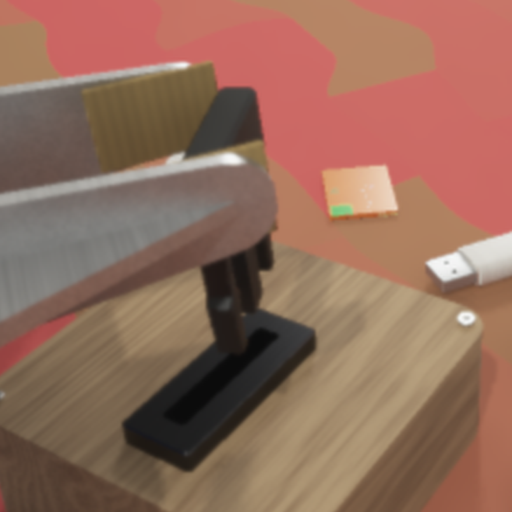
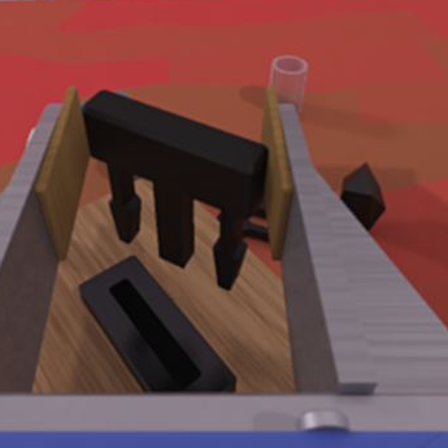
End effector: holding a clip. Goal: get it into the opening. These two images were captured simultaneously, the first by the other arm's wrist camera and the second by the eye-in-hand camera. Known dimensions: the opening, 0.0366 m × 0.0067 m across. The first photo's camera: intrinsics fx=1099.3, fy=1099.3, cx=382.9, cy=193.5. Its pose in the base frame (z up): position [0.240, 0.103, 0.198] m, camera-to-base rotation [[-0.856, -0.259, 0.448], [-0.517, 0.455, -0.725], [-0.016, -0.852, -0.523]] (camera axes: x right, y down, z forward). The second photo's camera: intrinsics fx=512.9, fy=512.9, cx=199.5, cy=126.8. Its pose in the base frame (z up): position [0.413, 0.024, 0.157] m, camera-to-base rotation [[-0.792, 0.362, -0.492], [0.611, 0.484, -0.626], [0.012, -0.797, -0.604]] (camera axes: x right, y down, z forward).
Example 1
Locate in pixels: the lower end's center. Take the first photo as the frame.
(247, 304)
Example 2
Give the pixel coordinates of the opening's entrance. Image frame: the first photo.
(223, 373)
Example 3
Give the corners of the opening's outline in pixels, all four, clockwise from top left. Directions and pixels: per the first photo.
(160, 416), (259, 326), (281, 334), (183, 426)
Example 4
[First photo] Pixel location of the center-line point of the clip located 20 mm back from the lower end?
(233, 229)
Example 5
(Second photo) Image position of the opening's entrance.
(151, 328)
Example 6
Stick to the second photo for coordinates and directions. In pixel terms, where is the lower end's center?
(176, 256)
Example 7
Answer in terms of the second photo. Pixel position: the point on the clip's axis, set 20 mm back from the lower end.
(174, 203)
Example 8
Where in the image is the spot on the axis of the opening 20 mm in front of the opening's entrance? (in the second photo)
(148, 283)
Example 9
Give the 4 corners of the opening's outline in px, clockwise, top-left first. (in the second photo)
(107, 288), (126, 276), (203, 374), (181, 391)
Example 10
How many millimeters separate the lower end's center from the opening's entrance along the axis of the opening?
23.1 mm
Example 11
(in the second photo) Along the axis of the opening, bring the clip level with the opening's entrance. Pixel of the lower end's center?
(178, 309)
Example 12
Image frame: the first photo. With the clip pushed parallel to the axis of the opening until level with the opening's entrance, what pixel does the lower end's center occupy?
(255, 385)
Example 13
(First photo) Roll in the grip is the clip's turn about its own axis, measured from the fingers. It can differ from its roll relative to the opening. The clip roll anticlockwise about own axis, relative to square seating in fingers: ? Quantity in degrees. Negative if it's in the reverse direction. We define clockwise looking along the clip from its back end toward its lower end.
-28
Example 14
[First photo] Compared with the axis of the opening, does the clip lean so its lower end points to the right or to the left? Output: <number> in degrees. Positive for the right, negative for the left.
4
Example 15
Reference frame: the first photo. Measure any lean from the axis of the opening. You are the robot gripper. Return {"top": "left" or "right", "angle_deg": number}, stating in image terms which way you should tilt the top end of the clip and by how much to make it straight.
{"top": "right", "angle_deg": 4}
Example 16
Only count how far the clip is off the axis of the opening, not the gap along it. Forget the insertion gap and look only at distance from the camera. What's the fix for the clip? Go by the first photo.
Move it away from the camera.
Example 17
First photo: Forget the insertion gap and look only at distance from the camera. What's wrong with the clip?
Too close to the camera.
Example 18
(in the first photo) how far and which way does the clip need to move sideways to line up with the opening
7.0 mm left
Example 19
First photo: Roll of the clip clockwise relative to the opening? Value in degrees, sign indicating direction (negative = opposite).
-24
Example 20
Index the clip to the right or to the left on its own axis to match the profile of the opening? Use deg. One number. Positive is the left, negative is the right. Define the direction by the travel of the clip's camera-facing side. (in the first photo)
24
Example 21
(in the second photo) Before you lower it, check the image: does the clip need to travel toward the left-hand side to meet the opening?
Yes
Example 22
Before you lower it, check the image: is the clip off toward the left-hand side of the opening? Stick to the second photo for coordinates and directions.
No
